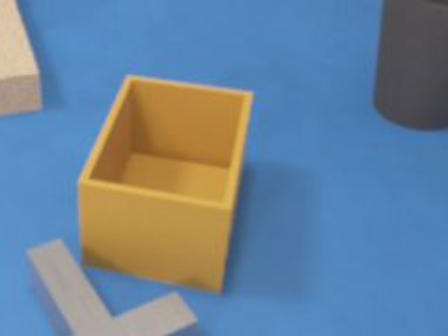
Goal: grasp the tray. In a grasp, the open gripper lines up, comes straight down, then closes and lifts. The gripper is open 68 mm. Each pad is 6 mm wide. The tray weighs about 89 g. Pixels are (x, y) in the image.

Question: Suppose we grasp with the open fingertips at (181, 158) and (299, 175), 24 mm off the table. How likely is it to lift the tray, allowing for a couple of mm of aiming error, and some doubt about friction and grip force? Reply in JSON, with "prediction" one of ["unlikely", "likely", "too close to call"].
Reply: {"prediction": "likely"}
